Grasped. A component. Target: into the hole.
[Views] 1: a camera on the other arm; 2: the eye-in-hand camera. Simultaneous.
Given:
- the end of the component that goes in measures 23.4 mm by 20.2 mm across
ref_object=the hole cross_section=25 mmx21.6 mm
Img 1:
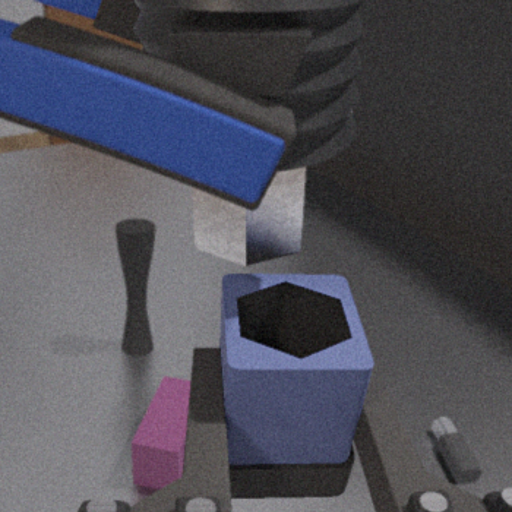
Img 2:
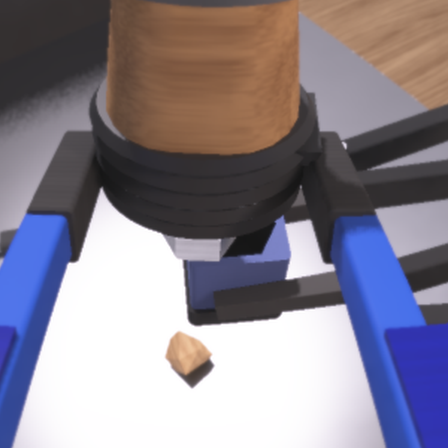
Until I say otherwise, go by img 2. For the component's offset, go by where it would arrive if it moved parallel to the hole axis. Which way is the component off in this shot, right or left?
It's off to the left.
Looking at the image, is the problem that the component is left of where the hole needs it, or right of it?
It's left of it.
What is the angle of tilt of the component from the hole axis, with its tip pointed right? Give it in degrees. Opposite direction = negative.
-1
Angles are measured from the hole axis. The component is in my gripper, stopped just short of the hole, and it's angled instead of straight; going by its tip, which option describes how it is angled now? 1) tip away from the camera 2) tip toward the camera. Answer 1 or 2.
1
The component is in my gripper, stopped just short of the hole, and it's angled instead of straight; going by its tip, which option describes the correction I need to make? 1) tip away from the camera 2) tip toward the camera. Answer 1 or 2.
2
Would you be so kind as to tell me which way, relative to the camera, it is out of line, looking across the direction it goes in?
Toward the camera
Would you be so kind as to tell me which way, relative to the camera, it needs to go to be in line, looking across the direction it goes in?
Away from the camera
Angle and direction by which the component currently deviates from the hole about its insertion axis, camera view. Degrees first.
7° clockwise
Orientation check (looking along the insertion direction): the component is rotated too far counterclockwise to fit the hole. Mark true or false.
False
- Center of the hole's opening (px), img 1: [293, 317]
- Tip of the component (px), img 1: [248, 235]
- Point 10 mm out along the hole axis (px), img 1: [298, 274]
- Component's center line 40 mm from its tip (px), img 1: [249, 38]
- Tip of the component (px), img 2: [198, 231]
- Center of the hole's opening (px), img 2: [236, 226]
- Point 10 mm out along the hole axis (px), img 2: [237, 206]
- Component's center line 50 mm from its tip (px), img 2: [202, 105]
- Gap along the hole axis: 11 mm
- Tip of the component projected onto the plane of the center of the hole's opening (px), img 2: [198, 252]
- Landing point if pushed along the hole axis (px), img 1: [246, 281]
